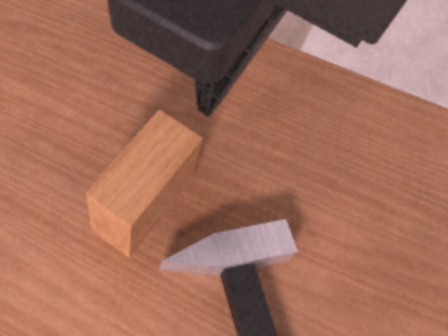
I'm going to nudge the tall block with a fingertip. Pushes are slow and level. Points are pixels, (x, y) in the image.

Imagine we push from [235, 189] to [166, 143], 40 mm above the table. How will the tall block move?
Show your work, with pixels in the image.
In the image, it goes mostly left.
The center of mass is at [143, 186]. Projected to the push's height, it's at [144, 181].
The push's line passes above the center of mass.
Pushing left, above the center of mass, turns it counterclockwise.
Answer: It slides, and turns counterclockwise by about 35° (seen from above).
